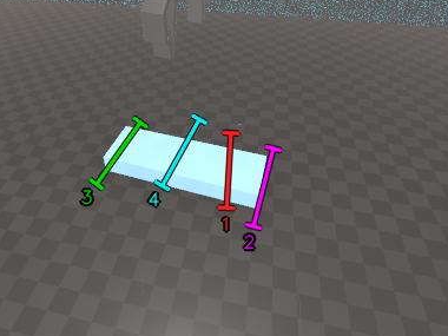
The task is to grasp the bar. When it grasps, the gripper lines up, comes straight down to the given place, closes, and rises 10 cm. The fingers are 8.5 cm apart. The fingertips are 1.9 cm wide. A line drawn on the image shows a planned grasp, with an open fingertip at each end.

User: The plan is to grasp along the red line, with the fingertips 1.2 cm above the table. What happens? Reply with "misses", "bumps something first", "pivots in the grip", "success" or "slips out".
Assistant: success
